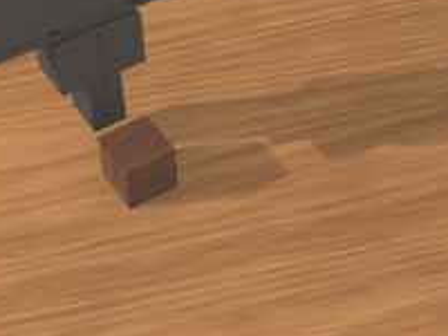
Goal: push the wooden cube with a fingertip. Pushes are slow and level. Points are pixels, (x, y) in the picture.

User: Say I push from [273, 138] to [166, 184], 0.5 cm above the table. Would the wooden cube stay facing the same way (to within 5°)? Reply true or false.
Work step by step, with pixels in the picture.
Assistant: In the picture, it goes mostly left.
The center of mass is at [138, 162]. Projected to the push's height, it's at [139, 172].
The push's line passes below the center of mass.
Pushing left, below the center of mass, turns it clockwise.
Answer: false
